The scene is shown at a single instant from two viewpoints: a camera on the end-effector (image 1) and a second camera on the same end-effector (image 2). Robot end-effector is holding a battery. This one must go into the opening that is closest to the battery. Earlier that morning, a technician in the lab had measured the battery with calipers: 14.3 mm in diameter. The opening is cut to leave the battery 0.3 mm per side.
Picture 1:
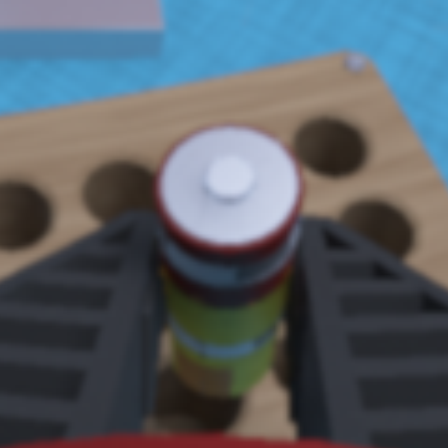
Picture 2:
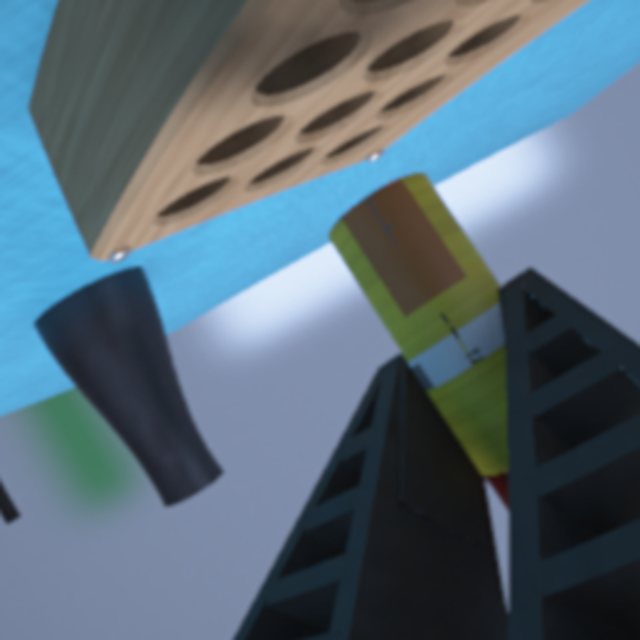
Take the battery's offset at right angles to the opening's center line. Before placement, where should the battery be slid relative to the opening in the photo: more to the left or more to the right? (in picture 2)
It should be slid more to the right.
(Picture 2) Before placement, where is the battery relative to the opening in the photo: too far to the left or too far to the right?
It's too far to the left.
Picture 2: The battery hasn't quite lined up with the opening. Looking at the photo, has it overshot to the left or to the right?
It has overshot to the left.
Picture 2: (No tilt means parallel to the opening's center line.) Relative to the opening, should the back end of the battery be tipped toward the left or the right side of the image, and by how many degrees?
Toward the left side, 4.5 degrees
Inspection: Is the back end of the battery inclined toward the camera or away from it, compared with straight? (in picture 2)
The back end is inclined 7.4° toward the camera.
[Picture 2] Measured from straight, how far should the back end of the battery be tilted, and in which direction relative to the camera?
7.4°, away from the camera
